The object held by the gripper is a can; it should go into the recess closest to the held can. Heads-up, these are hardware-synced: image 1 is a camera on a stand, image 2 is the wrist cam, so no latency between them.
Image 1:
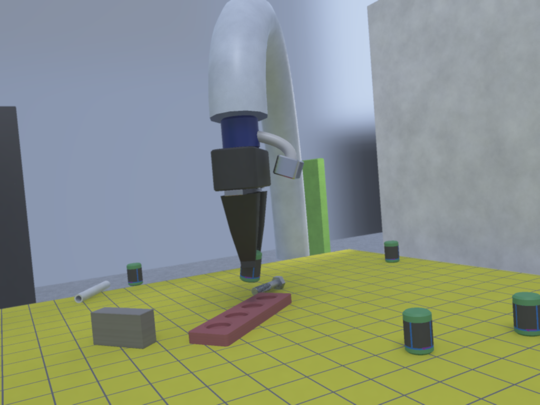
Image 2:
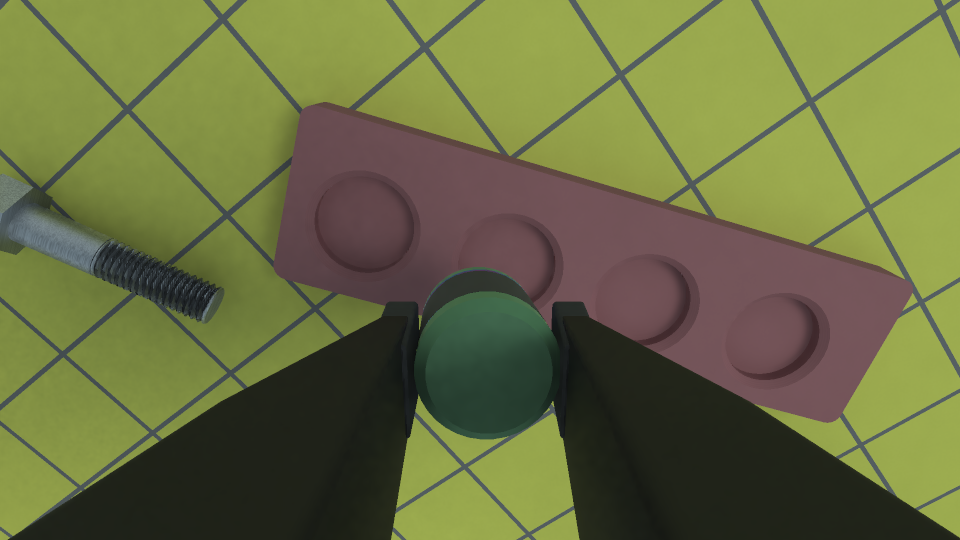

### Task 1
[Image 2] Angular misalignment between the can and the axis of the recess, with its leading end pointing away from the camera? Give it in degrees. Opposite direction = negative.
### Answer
10.2
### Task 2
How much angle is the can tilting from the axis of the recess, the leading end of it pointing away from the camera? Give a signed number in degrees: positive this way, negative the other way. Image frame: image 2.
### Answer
10.2
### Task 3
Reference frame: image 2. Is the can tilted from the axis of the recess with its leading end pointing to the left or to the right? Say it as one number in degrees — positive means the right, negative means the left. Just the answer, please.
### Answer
-4.2
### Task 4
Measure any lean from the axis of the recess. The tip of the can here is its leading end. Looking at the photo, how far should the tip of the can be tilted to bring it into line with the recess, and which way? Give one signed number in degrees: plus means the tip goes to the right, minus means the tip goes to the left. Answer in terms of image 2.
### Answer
4.2°
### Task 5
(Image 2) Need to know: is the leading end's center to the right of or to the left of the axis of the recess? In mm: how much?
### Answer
Left, 7.9 mm
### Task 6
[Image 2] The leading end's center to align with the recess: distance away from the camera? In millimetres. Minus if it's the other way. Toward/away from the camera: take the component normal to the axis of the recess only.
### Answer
-2.0
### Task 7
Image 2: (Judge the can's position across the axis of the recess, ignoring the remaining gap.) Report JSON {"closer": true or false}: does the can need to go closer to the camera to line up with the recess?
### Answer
{"closer": true}
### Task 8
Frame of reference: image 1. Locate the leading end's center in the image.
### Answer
(249, 280)
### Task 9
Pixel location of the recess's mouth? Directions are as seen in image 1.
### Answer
(252, 304)
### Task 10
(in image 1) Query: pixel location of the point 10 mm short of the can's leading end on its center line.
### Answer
(250, 272)
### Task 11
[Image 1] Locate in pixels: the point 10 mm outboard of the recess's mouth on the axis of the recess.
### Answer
(251, 296)
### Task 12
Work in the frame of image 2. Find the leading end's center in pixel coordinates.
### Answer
(477, 320)
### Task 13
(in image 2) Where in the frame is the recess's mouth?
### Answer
(507, 268)
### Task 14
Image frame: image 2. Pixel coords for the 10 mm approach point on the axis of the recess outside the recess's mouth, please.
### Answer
(508, 280)
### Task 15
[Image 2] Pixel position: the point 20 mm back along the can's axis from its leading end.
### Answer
(483, 344)
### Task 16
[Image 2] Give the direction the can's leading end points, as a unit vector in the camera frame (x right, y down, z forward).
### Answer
[-0.07, -0.17, 0.98]
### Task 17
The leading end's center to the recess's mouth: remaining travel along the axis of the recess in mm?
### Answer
29.8 mm
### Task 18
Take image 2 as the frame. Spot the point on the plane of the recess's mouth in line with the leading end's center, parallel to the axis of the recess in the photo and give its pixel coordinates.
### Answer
(478, 275)
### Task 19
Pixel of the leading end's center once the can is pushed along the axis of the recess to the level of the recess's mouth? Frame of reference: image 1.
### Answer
(251, 303)
